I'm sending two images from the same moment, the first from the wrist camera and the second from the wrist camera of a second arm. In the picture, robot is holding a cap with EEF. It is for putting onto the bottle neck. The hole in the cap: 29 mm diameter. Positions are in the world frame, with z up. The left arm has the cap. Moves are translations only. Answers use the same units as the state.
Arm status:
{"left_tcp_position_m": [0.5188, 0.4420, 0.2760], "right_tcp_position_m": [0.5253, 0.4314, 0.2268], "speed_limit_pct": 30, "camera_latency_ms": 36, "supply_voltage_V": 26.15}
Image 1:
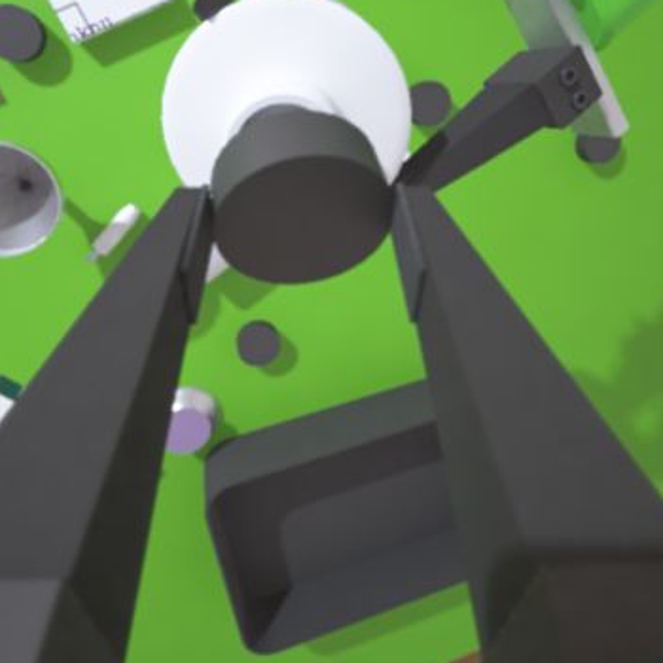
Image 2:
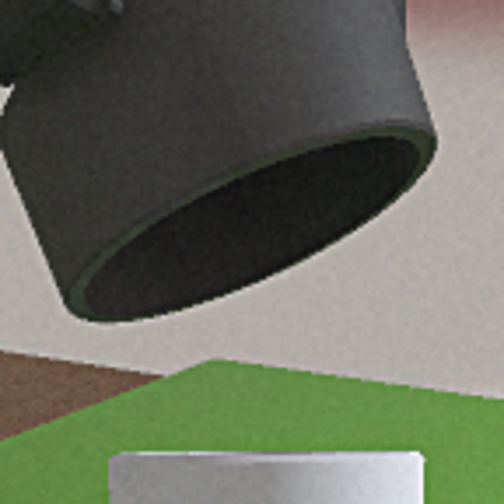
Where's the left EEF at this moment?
[0.5188, 0.4420, 0.2760]

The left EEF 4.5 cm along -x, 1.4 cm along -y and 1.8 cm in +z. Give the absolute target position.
[0.4738, 0.4280, 0.2940]
